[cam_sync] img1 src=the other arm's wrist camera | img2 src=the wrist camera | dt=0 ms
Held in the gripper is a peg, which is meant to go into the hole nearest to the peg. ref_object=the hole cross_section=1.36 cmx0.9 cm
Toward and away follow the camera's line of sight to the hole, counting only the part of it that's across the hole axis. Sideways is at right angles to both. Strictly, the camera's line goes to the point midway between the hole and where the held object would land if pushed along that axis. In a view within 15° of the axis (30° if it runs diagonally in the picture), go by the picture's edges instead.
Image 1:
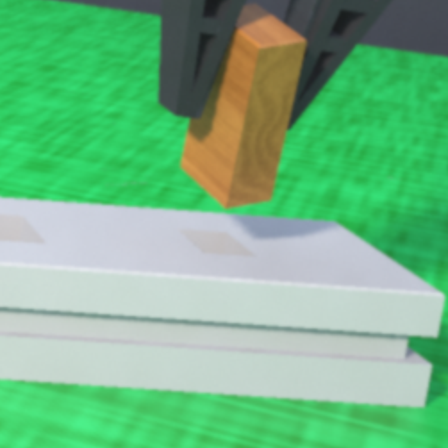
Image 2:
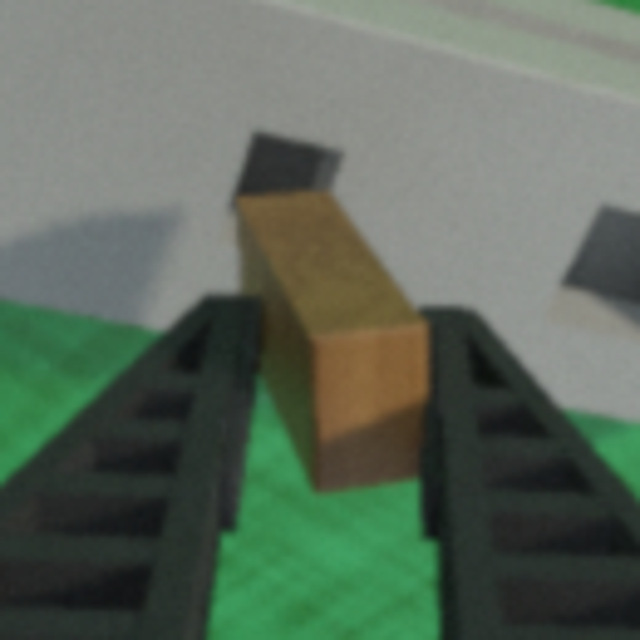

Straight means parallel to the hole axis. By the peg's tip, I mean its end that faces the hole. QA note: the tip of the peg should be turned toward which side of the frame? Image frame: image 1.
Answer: Right
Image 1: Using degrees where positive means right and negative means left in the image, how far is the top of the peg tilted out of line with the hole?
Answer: 2.2°
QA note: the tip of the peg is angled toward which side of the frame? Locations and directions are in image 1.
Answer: Left
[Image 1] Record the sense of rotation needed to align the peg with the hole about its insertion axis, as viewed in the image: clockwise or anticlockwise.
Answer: clockwise
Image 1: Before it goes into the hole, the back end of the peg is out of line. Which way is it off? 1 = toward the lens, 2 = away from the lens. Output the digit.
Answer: 1
